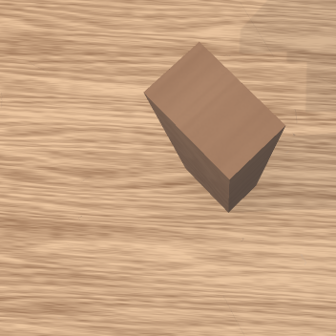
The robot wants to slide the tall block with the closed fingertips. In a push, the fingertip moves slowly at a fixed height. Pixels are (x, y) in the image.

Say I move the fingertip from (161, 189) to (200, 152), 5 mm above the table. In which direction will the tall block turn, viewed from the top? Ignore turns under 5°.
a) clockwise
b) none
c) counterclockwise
a
